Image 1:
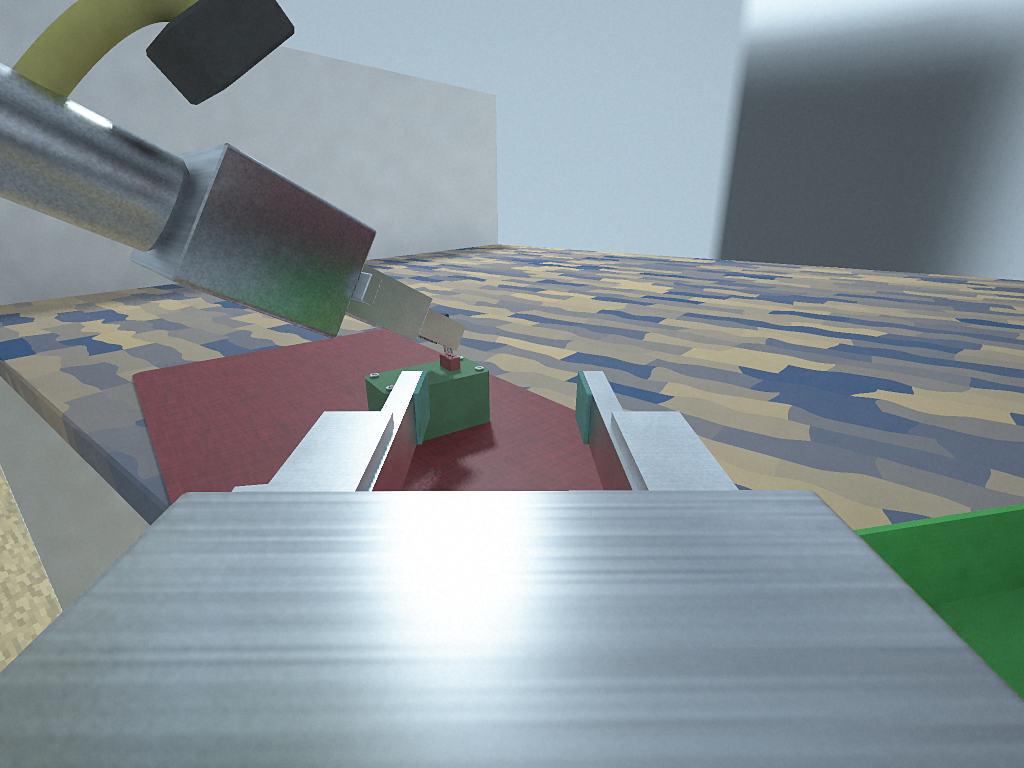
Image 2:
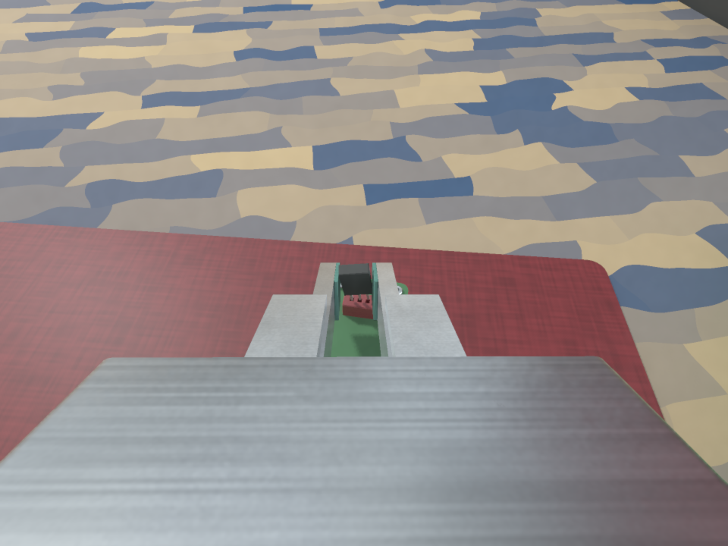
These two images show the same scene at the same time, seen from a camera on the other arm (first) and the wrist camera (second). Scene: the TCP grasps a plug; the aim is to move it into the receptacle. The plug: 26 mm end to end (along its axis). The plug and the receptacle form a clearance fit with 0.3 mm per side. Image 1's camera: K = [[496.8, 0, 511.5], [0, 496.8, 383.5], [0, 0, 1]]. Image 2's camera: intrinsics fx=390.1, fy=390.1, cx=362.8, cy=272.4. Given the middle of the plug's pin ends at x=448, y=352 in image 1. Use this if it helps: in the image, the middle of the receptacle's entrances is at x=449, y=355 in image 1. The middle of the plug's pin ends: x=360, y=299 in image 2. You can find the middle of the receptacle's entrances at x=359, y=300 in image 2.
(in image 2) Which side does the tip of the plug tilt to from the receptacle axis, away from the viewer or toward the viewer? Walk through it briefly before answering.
Tip at x=360, y=299
20 mm back along its center line: x=355, y=276
If it were straight, that would be at x=360, y=270
The difference has a component of 5.3 px toward the viewer
At about 2.04 px/mm, that's 5.3 / 2.04 = 2.6 mm
Its upper end leans asin(2.6 / 20) = 7° that way, so its tip points away from the viewer
Answer: Away
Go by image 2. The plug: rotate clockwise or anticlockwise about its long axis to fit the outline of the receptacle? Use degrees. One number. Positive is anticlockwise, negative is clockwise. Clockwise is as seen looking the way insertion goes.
-9
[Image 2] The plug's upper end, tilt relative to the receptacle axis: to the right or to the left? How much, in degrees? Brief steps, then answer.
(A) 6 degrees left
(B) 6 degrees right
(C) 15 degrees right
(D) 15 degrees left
Tip at x=360, y=299
20 mm back along its center line: x=355, y=276
If it were straight, that would be at x=360, y=270
The difference has a component of 5.5 px to the left
At about 2.57 px/mm, that's 5.5 / 2.57 = 2.1 mm
Its upper end leans asin(2.1 / 20) = 6° that way, so its tip points to the right
Answer: A
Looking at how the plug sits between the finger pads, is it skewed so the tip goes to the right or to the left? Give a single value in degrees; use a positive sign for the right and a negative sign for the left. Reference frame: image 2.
+6
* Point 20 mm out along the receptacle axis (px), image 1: x=448, y=324
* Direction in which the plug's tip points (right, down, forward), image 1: [0.17, 0.92, 0.36]
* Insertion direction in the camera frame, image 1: [0.01, 0.93, 0.36]
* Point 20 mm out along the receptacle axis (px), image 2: x=360, y=272
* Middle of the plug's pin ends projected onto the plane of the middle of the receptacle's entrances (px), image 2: x=360, y=301
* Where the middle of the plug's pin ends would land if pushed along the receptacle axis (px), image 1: x=449, y=355
